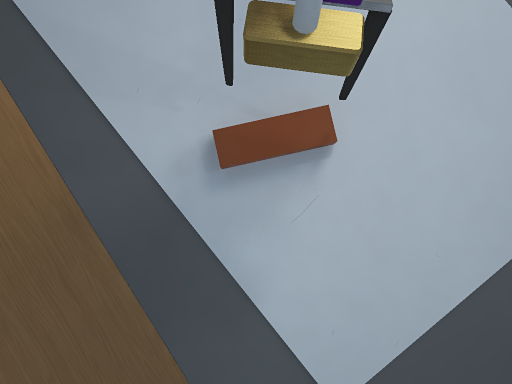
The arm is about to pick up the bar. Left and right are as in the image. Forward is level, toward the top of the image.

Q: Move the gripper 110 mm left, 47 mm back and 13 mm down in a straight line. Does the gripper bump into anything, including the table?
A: No.
